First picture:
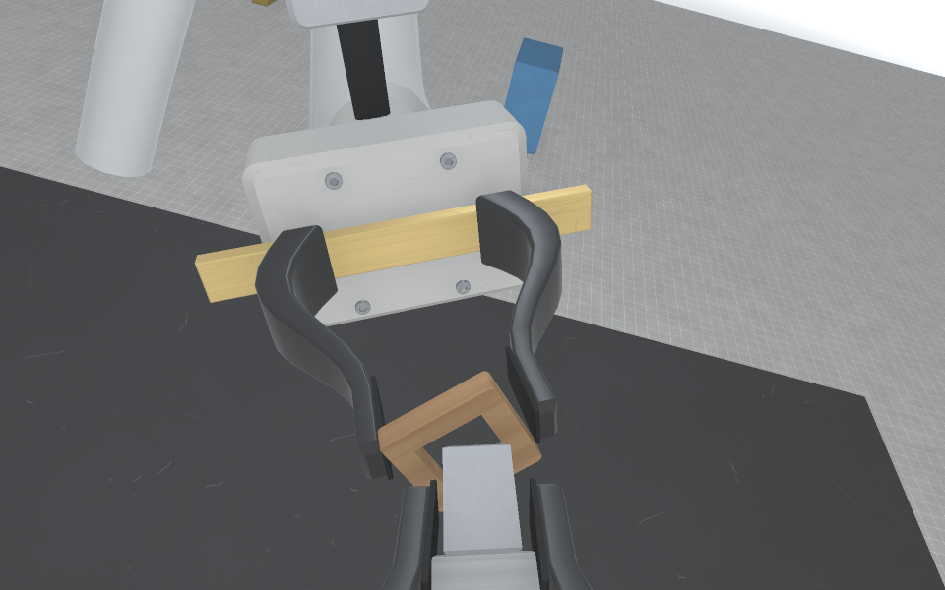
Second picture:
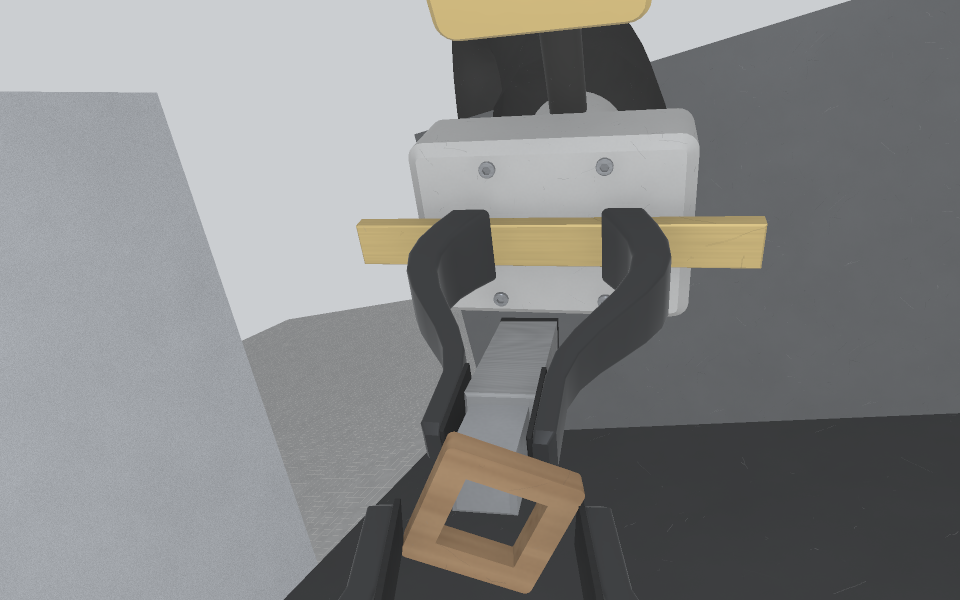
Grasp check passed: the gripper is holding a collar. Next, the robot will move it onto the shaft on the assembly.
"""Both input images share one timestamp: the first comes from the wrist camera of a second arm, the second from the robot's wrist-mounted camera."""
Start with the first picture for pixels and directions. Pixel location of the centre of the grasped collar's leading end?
(465, 454)
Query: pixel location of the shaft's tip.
(476, 461)
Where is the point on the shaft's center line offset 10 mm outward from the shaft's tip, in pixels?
(473, 419)
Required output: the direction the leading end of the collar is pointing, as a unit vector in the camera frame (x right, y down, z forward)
[0.22, 0.53, -0.82]
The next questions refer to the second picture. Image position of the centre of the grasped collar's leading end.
(490, 505)
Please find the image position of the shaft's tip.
(481, 487)
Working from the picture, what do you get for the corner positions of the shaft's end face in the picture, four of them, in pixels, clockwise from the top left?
(453, 462), (507, 465), (510, 513), (456, 509)
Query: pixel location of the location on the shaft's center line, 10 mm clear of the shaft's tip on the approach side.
(469, 523)
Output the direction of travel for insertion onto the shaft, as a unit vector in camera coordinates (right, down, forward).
[0.20, -0.29, 0.94]
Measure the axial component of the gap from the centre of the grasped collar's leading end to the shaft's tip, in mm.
3
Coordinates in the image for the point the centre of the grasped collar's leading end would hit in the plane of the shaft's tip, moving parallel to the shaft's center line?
(493, 495)
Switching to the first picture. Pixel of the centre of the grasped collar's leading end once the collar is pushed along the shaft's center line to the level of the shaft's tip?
(465, 466)
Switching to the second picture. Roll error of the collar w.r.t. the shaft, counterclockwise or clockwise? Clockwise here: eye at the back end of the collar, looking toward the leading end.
clockwise
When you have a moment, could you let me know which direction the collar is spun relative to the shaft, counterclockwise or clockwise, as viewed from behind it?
Clockwise
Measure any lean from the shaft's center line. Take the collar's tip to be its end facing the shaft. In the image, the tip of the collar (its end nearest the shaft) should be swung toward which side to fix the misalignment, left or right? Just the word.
right
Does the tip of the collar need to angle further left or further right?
Further right
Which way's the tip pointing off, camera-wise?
Toward the camera.
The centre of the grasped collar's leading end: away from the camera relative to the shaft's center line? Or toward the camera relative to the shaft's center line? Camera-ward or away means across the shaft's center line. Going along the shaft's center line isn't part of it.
away
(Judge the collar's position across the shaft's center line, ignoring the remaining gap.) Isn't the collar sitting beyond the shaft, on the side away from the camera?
Yes
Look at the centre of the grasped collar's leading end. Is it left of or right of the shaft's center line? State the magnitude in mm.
2 mm right
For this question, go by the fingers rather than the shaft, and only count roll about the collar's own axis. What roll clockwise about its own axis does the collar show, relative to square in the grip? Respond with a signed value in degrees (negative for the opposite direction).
22
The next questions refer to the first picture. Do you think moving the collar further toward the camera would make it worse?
No
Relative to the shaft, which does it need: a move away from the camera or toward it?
toward
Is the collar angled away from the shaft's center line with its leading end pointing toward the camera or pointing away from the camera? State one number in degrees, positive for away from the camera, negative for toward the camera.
-6
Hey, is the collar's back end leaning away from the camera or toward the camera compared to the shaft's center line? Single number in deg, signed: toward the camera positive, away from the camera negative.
-6
